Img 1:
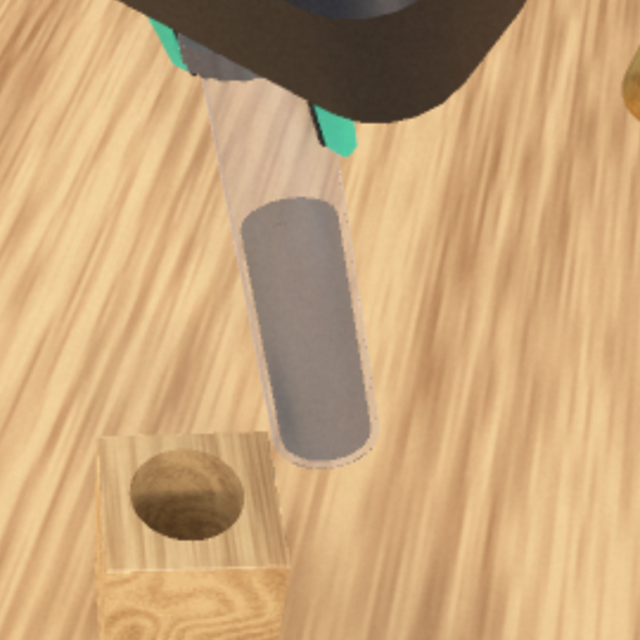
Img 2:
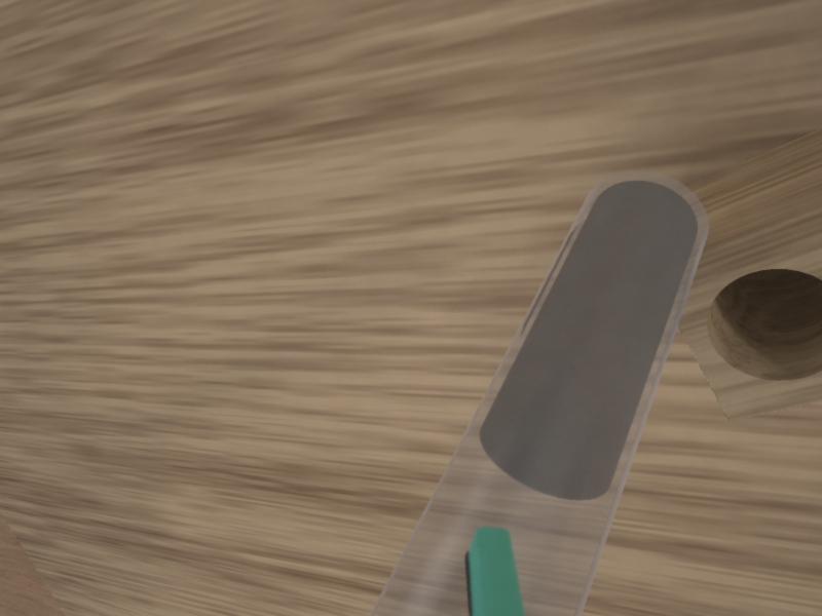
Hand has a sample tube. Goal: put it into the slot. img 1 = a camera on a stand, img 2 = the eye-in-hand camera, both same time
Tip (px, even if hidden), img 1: (326, 436)
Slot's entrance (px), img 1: (186, 493)
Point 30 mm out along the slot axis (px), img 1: (192, 423)
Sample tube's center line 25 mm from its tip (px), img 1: (313, 365)
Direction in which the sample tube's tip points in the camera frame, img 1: [0.25, 0.82, 0.52]
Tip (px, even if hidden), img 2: (644, 219)
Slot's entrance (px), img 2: (776, 326)
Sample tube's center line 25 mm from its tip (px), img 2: (614, 289)
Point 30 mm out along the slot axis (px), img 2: (774, 396)
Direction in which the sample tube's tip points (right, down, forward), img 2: [0.45, -0.68, 0.57]
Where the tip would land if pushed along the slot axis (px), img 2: (648, 211)
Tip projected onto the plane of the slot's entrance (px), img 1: (324, 448)

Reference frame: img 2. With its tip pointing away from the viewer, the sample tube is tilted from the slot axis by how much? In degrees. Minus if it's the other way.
-17

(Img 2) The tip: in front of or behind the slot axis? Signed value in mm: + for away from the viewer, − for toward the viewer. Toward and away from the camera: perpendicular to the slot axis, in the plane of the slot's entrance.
-25.3

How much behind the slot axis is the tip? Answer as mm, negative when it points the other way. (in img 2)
-25.3

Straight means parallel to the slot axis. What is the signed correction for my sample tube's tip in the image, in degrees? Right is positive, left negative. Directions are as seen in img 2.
-4°

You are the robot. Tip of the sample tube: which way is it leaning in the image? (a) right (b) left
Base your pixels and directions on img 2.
a

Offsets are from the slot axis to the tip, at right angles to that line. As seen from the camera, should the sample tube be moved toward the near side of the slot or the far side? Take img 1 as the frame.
near

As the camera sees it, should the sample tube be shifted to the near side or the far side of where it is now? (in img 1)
the near side

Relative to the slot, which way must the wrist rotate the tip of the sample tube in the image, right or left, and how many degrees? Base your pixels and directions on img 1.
Left, 15 degrees

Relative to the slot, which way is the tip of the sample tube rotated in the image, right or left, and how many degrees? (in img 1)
Right, 15 degrees
